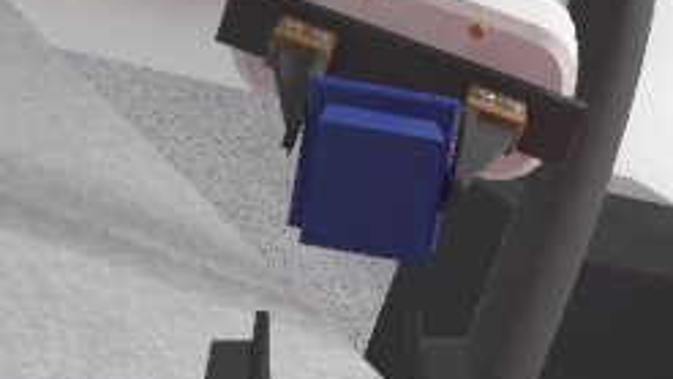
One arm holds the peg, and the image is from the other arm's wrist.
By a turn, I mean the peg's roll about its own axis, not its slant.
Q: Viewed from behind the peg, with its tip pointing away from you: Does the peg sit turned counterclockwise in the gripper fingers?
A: no
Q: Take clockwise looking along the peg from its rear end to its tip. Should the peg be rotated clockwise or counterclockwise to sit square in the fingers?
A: counterclockwise
